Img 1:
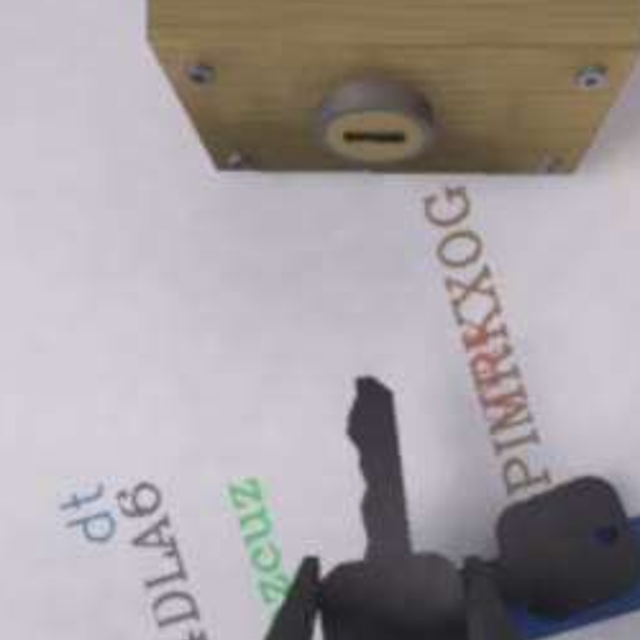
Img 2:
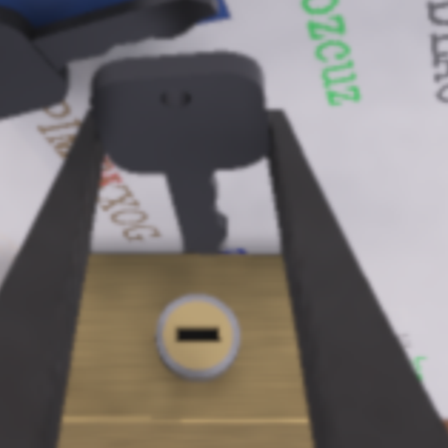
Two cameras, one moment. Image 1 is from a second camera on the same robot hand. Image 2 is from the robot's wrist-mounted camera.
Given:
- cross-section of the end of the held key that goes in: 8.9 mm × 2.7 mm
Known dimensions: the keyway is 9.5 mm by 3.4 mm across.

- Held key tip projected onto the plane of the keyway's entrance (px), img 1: (367, 145)
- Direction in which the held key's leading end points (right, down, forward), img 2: [0.13, 0.60, 0.79]
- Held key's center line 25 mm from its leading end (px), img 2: (195, 176)
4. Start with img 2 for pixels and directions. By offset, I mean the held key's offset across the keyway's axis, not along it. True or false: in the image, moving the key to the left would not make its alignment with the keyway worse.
True
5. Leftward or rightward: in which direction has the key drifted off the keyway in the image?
Rightward
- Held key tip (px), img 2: (210, 248)
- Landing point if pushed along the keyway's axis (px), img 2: (203, 322)
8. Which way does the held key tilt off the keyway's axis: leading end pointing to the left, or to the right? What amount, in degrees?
8° right
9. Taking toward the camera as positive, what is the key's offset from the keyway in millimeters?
-2.8 mm
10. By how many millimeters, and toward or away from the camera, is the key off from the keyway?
2.8 mm away from the camera.
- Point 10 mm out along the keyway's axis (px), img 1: (373, 203)
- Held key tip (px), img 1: (363, 377)
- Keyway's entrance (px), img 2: (197, 334)
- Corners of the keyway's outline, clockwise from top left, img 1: (343, 131), (406, 132), (405, 143), (344, 142)
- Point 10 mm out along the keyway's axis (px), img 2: (199, 317)
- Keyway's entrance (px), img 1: (374, 137)
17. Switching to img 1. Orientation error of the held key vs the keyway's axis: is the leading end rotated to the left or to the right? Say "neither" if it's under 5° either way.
Left
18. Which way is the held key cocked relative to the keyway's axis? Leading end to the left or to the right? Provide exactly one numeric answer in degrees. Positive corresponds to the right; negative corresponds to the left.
-8
